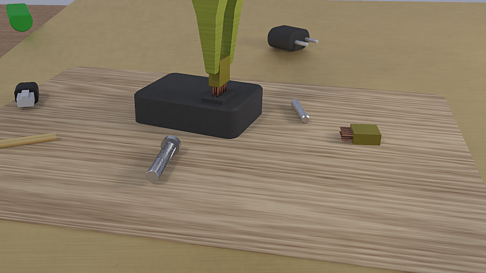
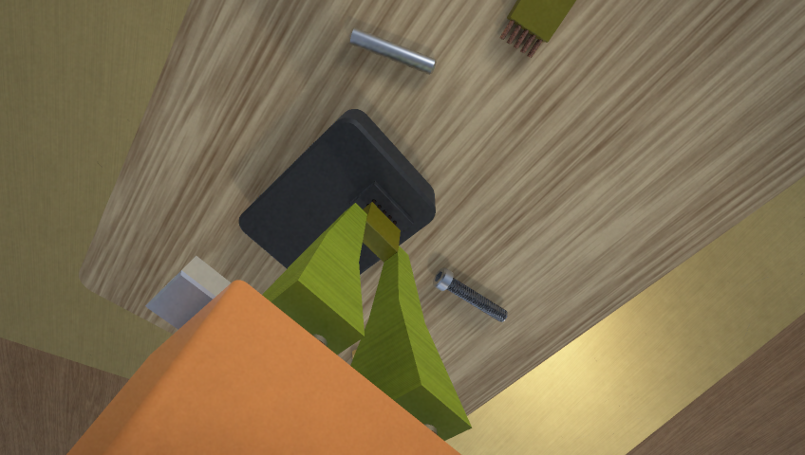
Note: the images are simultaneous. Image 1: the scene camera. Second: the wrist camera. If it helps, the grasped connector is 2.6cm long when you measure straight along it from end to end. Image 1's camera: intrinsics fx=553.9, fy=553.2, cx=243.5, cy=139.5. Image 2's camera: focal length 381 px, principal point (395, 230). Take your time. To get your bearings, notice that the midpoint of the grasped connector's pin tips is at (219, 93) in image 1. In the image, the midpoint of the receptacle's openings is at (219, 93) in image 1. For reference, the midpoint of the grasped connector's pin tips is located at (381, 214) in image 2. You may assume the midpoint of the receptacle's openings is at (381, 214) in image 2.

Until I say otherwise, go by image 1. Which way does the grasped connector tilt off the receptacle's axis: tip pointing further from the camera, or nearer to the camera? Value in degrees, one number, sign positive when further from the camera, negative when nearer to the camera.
0
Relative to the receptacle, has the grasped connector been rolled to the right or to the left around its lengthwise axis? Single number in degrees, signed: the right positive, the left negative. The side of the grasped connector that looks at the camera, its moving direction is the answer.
0
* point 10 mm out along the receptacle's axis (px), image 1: (219, 80)
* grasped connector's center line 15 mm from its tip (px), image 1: (219, 72)
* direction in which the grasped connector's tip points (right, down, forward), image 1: [-0.02, 0.92, 0.40]
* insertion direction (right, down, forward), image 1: [-0.02, 0.92, 0.40]
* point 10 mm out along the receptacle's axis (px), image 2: (379, 224)
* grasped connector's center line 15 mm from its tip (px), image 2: (378, 229)
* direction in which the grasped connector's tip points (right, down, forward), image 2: [0.07, -0.47, 0.88]
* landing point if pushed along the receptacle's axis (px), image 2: (381, 214)
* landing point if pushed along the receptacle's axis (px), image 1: (219, 93)
